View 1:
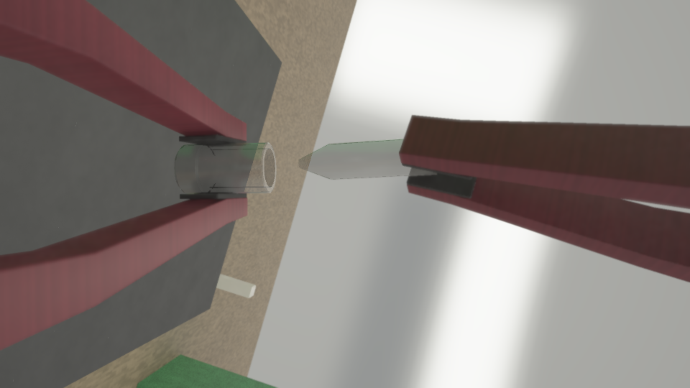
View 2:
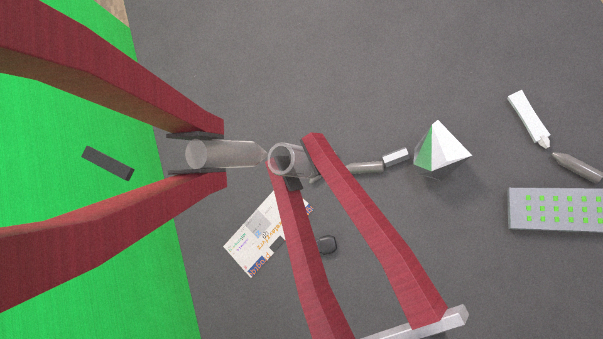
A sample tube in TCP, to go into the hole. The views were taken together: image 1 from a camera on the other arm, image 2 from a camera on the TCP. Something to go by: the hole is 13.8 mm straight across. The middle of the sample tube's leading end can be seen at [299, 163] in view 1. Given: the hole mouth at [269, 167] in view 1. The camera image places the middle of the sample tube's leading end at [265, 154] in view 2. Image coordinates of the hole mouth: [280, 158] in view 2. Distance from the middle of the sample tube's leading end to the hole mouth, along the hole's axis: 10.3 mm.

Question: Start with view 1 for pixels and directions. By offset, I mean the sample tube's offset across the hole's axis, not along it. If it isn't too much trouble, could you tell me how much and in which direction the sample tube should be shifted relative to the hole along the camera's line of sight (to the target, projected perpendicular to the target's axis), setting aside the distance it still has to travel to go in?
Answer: 2.4 mm toward the camera
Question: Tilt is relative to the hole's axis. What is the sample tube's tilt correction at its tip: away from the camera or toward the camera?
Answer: The tip needs 5.5° toward the camera.
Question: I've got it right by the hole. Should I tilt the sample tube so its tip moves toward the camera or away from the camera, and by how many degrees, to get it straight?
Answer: Tip toward the camera, 5.5°
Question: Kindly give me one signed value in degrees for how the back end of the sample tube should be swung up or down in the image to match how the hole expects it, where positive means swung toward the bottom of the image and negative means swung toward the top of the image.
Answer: +2.1°
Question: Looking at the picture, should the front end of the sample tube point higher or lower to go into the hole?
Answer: higher
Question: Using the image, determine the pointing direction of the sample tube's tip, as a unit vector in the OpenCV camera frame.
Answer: [-0.97, 0.04, 0.22]
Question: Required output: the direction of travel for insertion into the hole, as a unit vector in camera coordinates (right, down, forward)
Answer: [-0.99, 0.01, 0.13]
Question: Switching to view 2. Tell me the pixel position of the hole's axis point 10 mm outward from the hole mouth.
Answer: [268, 157]
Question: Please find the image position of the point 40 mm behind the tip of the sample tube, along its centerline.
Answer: [209, 154]
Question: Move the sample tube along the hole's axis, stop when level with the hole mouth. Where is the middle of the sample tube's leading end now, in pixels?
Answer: [276, 156]
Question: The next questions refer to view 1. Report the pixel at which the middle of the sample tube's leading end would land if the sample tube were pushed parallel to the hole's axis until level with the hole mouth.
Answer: [271, 164]
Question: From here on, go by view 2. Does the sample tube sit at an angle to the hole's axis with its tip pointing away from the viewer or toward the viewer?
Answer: away
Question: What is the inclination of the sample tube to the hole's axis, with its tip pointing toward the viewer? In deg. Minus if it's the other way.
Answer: -1.8
